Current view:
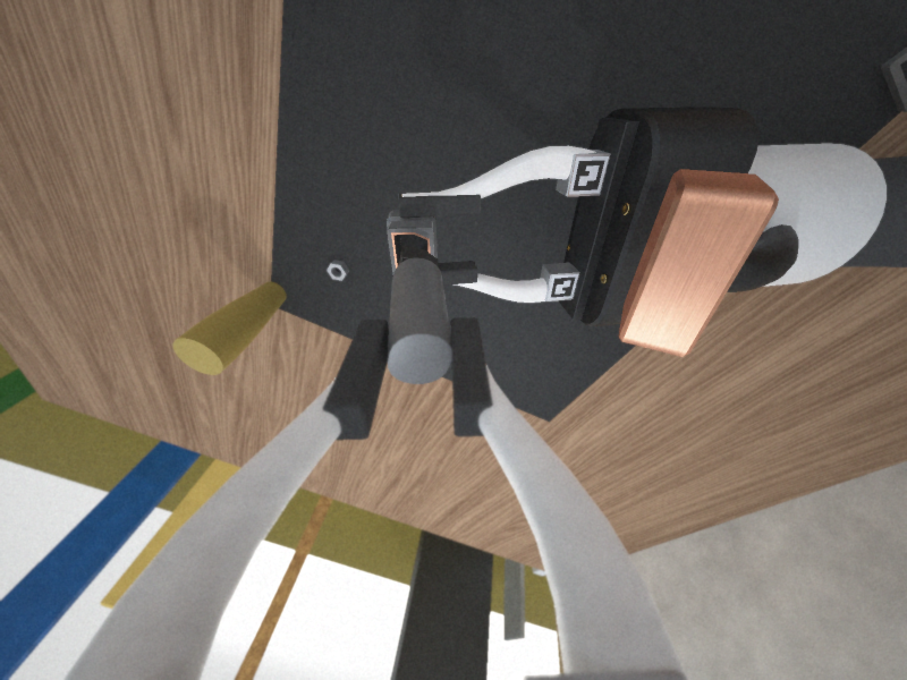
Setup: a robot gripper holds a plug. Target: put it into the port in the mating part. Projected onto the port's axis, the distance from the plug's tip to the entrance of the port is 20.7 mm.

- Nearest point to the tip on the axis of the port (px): (410, 275)
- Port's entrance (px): (412, 254)
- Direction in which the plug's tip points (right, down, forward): [-0.11, -0.68, 0.73]

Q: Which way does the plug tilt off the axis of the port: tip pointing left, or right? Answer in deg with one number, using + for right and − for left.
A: -3

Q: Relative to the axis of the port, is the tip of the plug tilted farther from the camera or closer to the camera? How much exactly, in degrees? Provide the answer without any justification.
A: Closer, 4°
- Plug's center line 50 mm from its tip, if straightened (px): (410, 349)
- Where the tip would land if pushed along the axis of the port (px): (417, 249)
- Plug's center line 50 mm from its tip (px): (420, 360)
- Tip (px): (416, 269)
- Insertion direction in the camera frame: [-0.06, -0.62, 0.79]

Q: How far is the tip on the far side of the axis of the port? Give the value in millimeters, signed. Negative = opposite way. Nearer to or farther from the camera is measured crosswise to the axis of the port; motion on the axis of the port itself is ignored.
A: -2.8

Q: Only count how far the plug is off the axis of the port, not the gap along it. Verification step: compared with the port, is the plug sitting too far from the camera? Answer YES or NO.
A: NO
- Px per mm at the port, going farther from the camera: 2.1

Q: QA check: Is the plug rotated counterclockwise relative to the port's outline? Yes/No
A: No
